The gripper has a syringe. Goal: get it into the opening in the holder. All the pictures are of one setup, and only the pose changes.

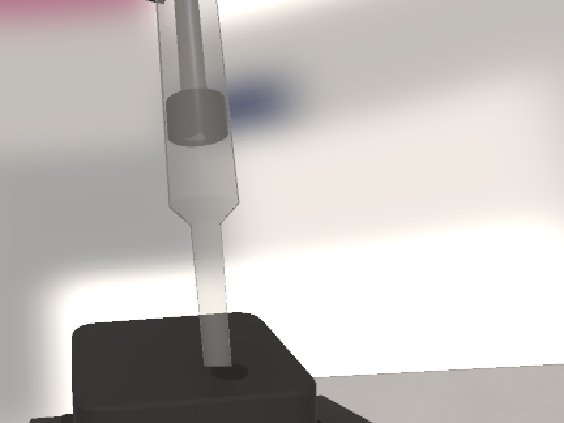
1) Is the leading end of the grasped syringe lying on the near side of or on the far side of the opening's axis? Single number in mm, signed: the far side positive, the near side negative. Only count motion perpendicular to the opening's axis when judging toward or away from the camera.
-2.0
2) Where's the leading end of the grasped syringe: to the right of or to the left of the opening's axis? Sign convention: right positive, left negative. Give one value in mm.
-1.5
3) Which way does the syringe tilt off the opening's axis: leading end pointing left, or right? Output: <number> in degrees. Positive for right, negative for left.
3

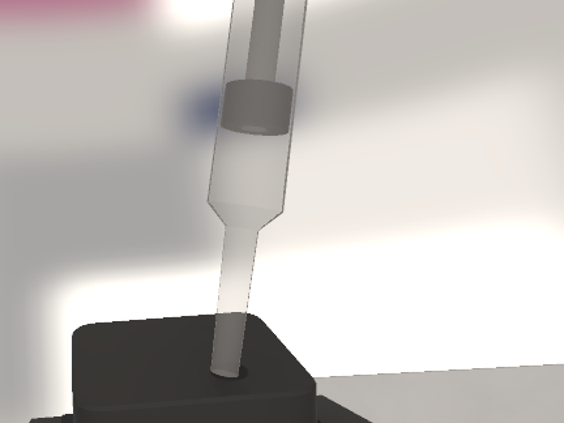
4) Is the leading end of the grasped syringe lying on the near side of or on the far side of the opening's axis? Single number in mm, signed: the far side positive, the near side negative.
-2.0
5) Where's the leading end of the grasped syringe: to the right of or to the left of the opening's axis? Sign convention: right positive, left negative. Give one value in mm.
-0.7
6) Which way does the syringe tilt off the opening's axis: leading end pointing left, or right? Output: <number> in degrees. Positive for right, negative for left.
-10

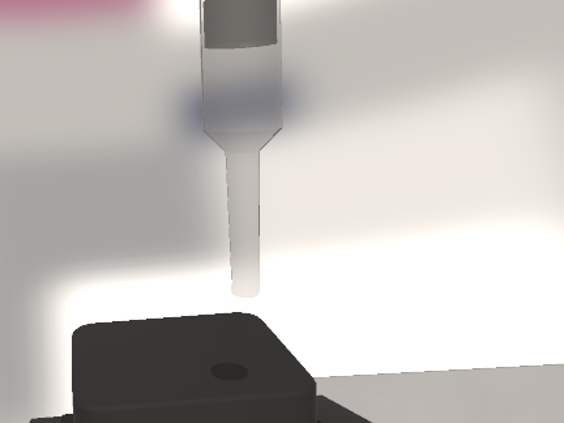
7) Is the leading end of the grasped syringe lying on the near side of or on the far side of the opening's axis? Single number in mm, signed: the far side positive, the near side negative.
1.1
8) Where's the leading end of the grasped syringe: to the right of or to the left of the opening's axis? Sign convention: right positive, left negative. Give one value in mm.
2.7
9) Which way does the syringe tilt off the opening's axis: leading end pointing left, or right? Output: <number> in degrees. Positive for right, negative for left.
-1
